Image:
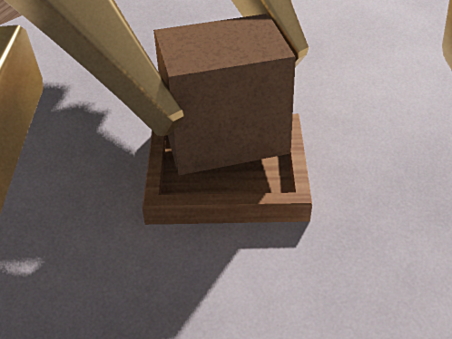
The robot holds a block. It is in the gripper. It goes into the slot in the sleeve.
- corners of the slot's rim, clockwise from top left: (165, 123), (287, 121), (296, 192), (158, 194)
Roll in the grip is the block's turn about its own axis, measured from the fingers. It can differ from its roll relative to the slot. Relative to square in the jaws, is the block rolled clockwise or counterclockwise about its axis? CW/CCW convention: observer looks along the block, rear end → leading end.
clockwise
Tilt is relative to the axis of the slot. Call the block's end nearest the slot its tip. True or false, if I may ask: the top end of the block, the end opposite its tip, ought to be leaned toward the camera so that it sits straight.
True
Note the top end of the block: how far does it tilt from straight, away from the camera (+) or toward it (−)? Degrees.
4°
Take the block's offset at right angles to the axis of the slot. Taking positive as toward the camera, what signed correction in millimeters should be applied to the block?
+5.5 mm
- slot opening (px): (227, 155)
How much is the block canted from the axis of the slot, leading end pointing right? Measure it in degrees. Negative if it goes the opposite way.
1
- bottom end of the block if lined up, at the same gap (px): (227, 152)
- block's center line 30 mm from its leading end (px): (222, 50)
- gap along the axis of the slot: 1.5 mm
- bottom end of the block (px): (225, 138)
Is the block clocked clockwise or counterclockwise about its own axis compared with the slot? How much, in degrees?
counterclockwise, 14°
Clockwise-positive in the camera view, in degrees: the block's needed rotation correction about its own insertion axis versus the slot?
14°
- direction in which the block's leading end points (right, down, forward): [0.01, 0.79, 0.61]
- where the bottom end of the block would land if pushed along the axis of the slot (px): (225, 142)
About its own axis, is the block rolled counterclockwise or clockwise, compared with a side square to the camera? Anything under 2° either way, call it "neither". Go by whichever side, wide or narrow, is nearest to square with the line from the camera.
counterclockwise
